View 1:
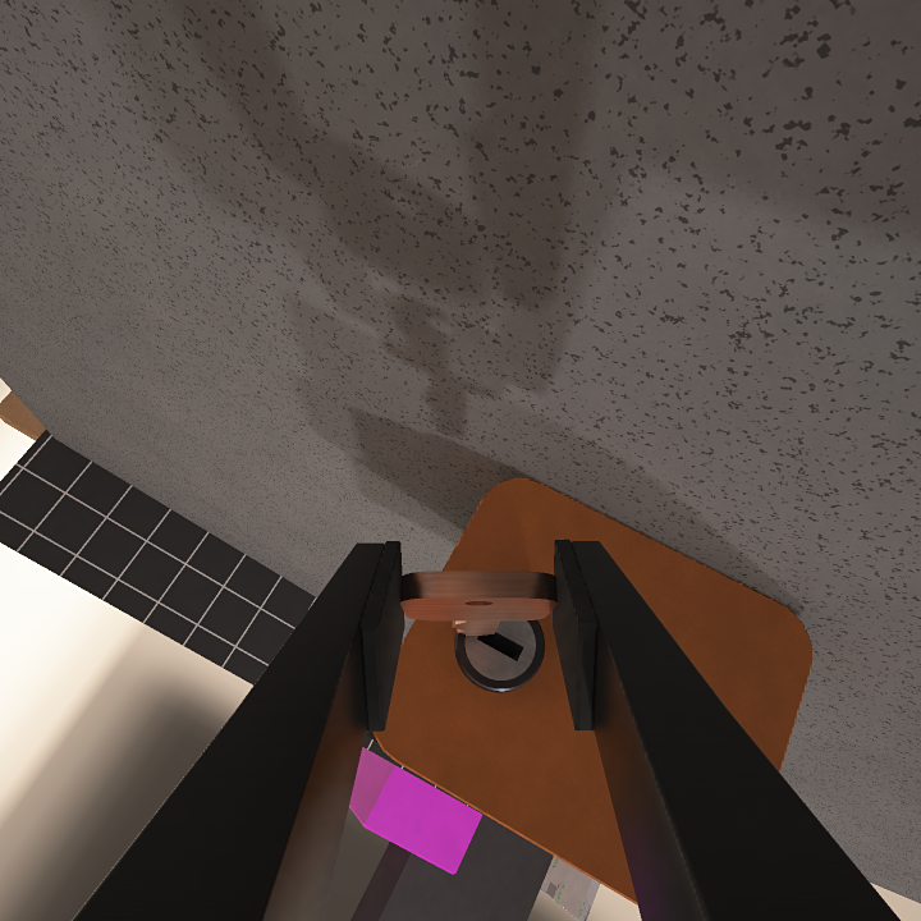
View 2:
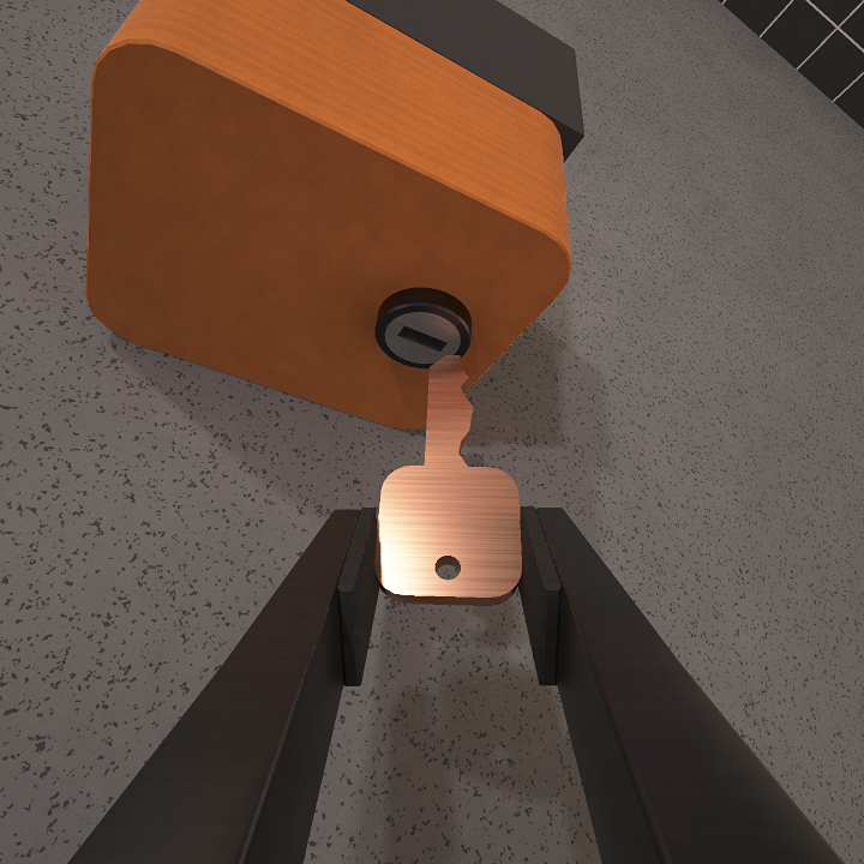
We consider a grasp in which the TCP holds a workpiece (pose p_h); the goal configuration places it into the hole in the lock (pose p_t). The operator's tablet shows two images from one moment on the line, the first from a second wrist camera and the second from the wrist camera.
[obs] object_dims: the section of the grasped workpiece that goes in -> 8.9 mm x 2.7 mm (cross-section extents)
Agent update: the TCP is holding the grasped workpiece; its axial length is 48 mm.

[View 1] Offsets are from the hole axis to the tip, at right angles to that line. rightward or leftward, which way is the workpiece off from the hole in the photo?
leftward
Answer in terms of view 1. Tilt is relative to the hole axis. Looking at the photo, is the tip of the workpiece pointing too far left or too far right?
It's pointing too far right.
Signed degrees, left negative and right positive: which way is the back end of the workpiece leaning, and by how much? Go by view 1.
-2°
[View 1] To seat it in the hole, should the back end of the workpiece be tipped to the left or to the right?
right
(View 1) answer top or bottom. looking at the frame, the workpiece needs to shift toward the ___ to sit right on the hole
bottom
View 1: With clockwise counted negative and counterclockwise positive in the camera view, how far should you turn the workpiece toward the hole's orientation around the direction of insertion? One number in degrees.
-28°
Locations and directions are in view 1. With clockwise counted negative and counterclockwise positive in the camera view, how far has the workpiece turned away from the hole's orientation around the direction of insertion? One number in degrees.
+28°
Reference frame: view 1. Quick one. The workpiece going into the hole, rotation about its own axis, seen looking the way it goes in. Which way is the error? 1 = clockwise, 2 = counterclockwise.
2
